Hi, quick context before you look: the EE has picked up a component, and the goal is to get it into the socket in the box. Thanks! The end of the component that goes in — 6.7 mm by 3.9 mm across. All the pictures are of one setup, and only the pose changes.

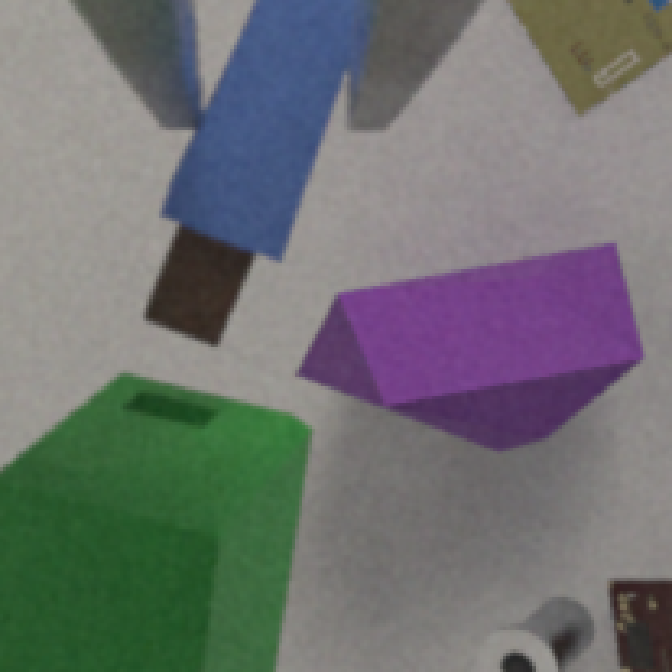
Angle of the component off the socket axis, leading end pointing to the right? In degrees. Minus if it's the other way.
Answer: -14
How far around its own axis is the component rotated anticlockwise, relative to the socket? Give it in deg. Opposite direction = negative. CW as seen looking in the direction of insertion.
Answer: 16
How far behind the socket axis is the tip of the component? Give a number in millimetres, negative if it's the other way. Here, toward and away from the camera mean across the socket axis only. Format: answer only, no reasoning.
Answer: -1
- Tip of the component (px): (181,325)

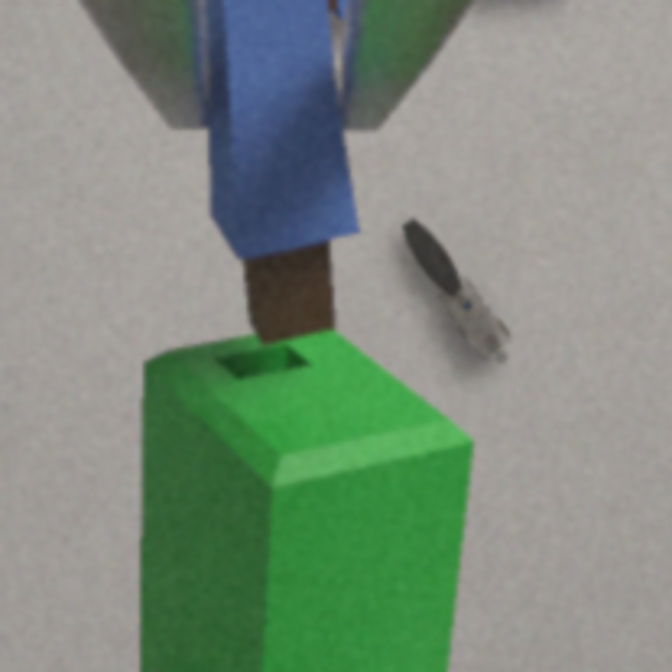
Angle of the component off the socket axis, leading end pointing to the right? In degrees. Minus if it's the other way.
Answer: 7
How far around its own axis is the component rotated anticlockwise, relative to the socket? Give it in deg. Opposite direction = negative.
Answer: -12
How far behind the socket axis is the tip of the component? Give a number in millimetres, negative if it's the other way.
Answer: -4
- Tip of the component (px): (292,327)
